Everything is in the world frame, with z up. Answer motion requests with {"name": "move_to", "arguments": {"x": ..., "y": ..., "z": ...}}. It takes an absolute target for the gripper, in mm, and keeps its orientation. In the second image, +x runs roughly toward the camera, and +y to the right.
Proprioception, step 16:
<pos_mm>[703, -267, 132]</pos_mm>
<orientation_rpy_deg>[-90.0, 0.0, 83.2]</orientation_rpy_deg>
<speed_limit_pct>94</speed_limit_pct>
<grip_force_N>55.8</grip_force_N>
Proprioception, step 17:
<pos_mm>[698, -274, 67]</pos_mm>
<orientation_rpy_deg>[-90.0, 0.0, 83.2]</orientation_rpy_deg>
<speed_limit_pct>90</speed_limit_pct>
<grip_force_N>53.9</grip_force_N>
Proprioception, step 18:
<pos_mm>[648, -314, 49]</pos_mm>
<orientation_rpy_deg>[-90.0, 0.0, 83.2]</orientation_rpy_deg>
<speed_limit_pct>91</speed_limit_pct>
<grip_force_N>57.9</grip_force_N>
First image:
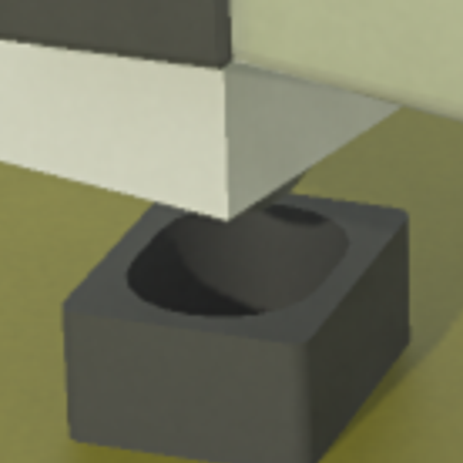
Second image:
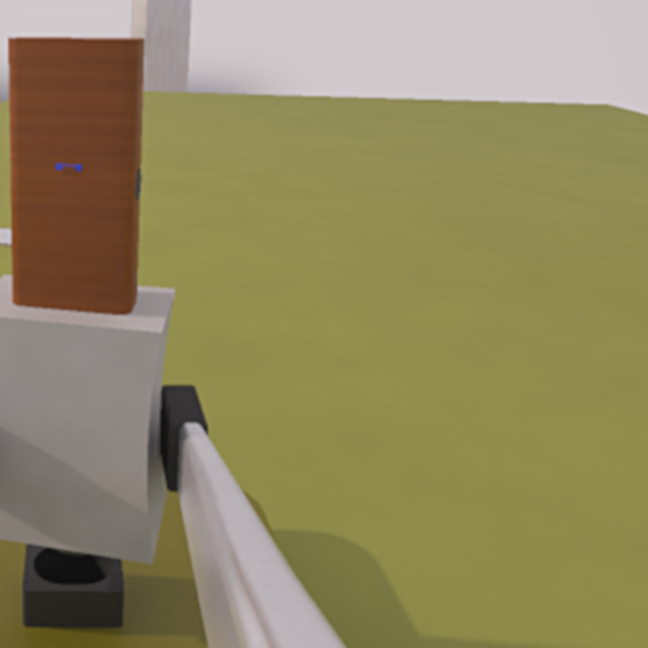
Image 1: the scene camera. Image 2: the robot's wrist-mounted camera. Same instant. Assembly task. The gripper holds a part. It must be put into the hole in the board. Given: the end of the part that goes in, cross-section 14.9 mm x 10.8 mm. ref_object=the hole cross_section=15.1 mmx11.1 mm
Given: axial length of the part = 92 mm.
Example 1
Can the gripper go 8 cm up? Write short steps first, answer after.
Now at [648, -314, 49]
Move by [0, 0, 80]
x: 648 + 0 = 648
y: -314 + 0 = -314
z: 49 + 80 = 129
Answer: {"name": "move_to", "arguments": {"x": 648, "y": -314, "z": 129}}

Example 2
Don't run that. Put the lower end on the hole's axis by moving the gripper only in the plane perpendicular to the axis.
{"name": "move_to", "arguments": {"x": 648, "y": -314, "z": 49}}

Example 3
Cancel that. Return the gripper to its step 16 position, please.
{"name": "move_to", "arguments": {"x": 703, "y": -267, "z": 132}}

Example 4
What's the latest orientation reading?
[-90.0, 0.0, 83.2]
